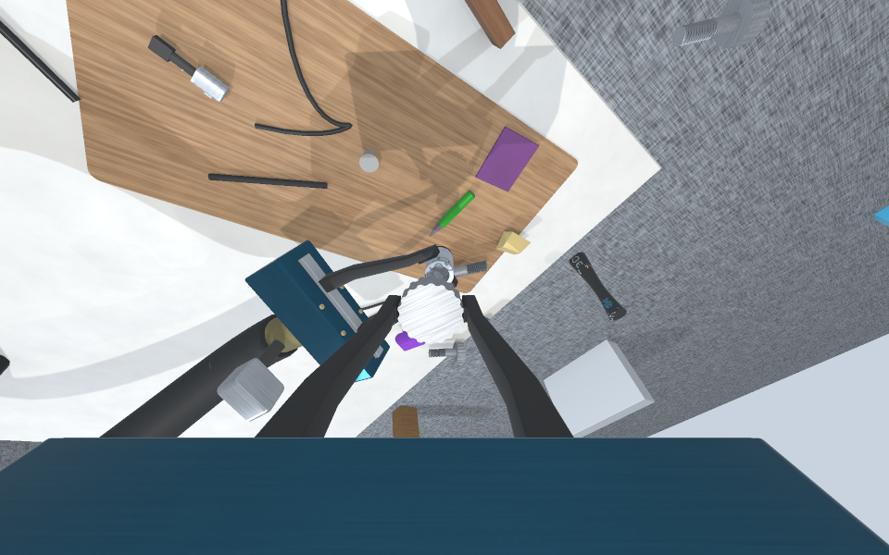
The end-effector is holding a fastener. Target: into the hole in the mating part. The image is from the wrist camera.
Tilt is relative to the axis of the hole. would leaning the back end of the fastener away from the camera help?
yes

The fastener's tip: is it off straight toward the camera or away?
Away, by 6°.

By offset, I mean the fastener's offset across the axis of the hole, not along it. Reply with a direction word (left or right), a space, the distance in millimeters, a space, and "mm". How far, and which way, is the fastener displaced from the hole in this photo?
left 4.4 mm

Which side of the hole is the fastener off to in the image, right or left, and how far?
Left, 4.4 mm

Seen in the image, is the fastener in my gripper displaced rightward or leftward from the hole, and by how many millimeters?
Leftward, 4.4 mm
